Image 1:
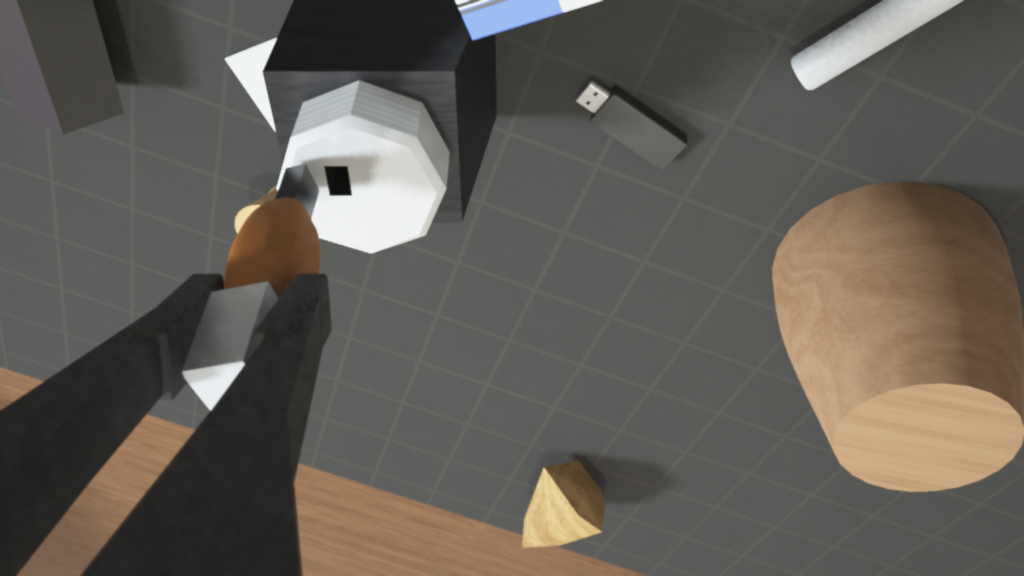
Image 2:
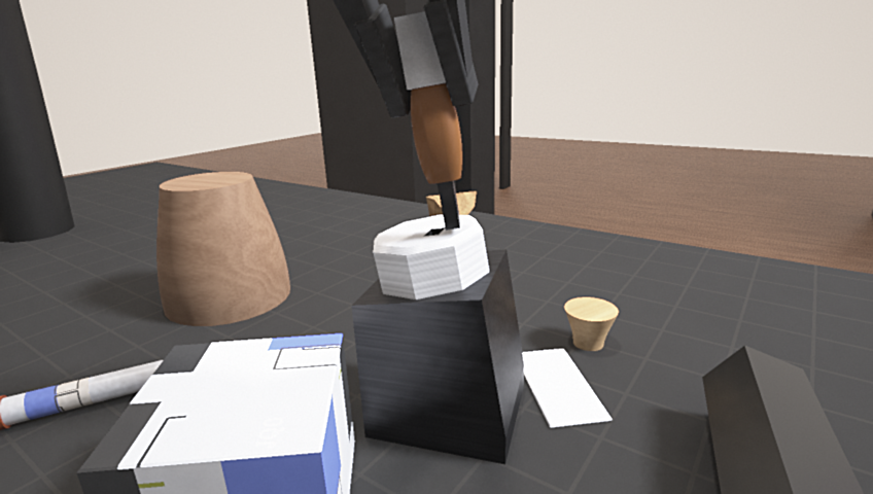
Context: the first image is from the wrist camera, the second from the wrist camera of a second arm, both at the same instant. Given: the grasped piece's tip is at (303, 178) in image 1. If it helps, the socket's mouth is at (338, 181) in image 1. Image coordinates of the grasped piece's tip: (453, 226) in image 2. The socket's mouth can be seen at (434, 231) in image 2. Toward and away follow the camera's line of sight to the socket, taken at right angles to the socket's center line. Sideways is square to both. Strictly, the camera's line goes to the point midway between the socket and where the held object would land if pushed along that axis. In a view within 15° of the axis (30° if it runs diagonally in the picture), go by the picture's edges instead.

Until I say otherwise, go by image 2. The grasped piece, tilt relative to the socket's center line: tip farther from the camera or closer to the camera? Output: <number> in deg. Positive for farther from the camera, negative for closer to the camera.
-1

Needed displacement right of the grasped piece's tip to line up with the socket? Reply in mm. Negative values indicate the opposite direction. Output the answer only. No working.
-6.3

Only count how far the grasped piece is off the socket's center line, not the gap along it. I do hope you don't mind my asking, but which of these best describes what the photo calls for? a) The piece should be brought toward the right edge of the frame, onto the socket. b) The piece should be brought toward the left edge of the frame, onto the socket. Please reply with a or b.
b

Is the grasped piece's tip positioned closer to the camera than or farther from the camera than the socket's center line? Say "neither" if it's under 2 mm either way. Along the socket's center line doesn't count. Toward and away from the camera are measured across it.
Closer

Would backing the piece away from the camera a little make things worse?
No

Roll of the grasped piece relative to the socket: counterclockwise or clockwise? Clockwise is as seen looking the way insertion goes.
Counterclockwise

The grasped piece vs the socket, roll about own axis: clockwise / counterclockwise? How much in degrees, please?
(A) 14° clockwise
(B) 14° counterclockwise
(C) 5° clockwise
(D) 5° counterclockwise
B

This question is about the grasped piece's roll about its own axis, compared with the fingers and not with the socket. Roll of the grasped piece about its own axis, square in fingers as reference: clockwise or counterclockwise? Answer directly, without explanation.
Counterclockwise

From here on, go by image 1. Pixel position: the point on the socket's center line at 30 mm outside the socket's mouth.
(316, 268)

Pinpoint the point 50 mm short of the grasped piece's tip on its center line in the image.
(251, 343)

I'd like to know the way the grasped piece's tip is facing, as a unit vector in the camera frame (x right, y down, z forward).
[0.01, -0.69, 0.72]

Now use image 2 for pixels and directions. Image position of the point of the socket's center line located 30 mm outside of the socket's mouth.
(416, 141)

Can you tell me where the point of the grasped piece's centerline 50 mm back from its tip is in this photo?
(425, 63)

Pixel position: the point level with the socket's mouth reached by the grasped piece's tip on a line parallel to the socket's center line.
(454, 231)

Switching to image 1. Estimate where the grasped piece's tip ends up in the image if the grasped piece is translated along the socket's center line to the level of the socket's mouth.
(304, 173)
